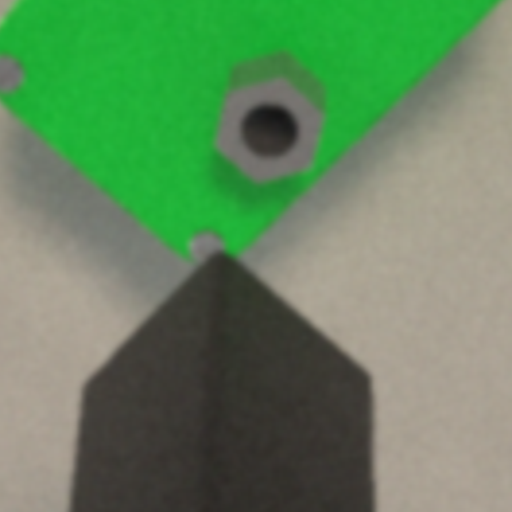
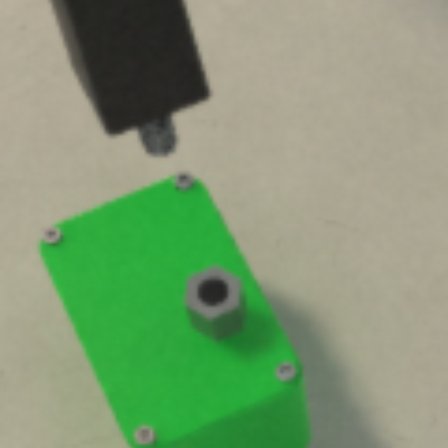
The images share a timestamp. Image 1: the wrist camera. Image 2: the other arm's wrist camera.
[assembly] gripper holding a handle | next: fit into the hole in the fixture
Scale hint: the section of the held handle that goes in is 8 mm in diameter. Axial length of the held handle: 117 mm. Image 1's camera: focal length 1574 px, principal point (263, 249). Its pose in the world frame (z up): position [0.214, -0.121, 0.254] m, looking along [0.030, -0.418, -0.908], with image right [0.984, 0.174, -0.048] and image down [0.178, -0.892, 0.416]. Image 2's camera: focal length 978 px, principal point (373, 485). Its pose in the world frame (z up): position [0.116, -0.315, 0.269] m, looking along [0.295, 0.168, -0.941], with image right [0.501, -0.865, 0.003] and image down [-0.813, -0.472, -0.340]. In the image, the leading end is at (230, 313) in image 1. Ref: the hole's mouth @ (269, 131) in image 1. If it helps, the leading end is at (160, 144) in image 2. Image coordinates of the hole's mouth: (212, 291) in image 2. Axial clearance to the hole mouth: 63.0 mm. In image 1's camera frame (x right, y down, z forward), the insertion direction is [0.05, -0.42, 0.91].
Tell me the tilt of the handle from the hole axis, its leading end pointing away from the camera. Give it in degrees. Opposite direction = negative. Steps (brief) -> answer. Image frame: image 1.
If it were straight, the handle would be seen about 27° from end-on
It's seen about 25° from end-on
Its rear end leans 27 - 25 = 2° toward the camera, so its leading end points away from the camera
So: 2

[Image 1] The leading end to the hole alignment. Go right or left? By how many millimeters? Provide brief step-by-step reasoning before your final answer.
Leading end at (230, 313), hole at (269, 131)
Gap along the axis ≈ 63.0 mm
Pushed straight in, it lands at (258, 122)
Its miss has a component of 11.8 px left
Scale that way ≈ 6.64 px/mm
Offset = 11.8 / 6.64 = 1.8 mm
So: right, 1.8 mm

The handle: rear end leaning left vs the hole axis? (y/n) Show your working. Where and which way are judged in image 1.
Leading end at (230, 313)
30 mm back along its center line: (224, 443)
If it were straight, that would be at (209, 455)
The difference has a component of 13.2 px right
At about 10.36 px/mm, that's 13.2 / 10.36 = 1.3 mm
Its rear end leans asin(1.3 / 30) = 2° that way, so its leading end points left
So: no

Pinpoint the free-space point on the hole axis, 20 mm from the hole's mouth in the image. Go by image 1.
(263, 181)

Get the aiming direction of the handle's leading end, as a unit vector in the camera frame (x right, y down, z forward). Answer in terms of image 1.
[0.00, -0.38, 0.93]

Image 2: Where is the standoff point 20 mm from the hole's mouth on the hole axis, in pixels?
(201, 251)

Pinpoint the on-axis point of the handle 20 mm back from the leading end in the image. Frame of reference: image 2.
(138, 72)

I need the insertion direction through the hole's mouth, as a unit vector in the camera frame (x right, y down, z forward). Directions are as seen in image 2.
[0.00, 0.34, 0.94]

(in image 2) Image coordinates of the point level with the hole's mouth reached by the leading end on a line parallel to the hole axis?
(206, 295)
